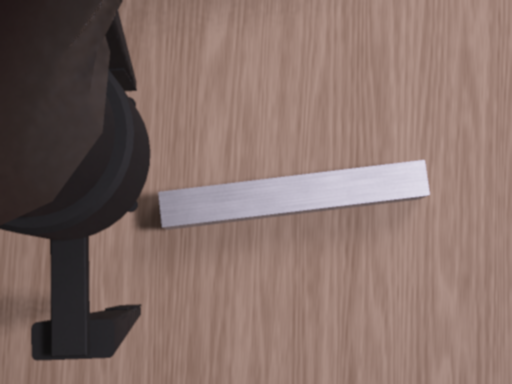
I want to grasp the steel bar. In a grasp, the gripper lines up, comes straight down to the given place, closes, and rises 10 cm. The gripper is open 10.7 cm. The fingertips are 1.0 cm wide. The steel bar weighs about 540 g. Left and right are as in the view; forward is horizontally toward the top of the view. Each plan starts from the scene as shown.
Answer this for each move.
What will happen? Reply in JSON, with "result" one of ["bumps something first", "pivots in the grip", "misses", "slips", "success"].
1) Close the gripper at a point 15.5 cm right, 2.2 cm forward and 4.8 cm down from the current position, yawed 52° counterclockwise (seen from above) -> {"result": "slips"}
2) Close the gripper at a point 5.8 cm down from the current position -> {"result": "misses"}
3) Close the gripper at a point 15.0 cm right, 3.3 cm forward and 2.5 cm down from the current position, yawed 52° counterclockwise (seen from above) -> {"result": "misses"}
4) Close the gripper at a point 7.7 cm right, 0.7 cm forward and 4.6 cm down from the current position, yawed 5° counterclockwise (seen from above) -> {"result": "success"}
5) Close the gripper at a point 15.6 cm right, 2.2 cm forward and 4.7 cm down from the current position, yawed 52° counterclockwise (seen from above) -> {"result": "slips"}
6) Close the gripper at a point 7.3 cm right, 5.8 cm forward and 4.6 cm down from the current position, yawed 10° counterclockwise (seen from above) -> {"result": "bumps something first"}
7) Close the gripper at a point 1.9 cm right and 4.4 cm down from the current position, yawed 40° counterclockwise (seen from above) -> {"result": "pivots in the grip"}
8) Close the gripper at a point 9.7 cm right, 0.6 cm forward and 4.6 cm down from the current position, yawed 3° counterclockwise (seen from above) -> {"result": "success"}
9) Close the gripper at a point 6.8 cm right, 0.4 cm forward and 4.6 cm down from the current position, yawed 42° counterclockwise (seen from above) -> {"result": "pivots in the grip"}
